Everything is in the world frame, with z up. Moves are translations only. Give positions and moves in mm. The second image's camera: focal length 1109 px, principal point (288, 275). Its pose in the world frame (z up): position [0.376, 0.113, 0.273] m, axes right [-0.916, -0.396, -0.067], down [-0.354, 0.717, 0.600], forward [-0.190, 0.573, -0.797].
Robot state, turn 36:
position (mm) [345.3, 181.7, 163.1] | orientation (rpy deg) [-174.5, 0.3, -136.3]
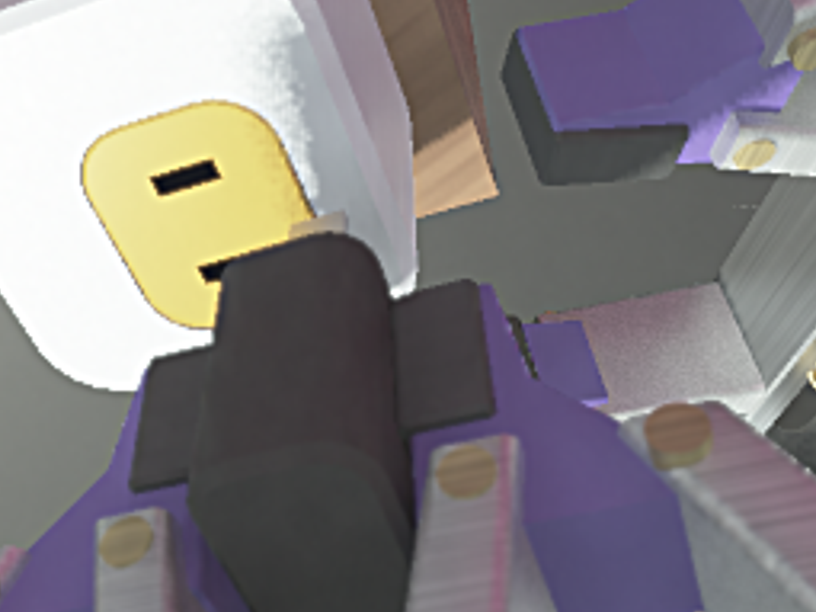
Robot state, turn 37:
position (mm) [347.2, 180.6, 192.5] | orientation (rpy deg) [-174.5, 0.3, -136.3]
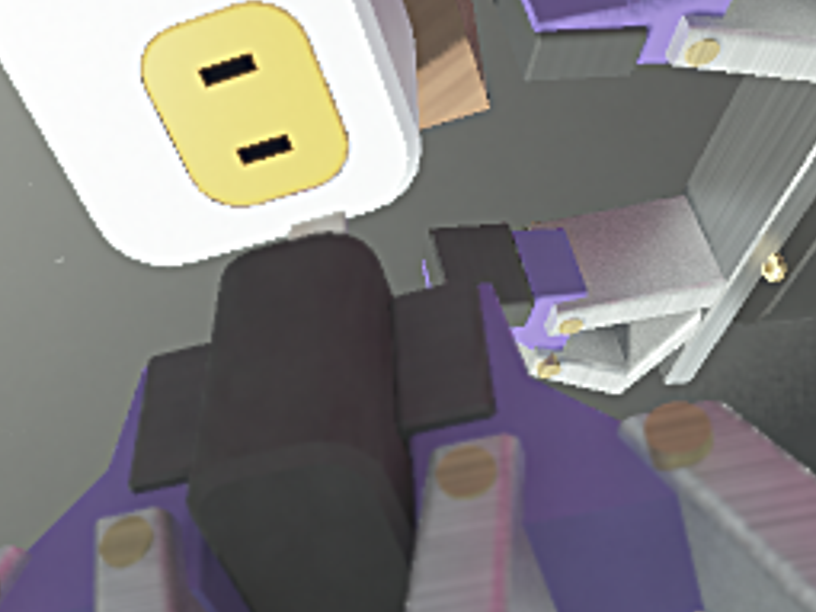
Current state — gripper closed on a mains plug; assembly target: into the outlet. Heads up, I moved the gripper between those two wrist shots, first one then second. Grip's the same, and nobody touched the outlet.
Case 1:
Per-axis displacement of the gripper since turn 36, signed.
[1.9, -1.1, 29.4]
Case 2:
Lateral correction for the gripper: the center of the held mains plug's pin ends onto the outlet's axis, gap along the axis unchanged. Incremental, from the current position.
[12.9, 3.4, 0.0]
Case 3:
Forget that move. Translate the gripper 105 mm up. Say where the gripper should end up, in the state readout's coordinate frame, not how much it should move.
[347.2, 180.6, 297.5]
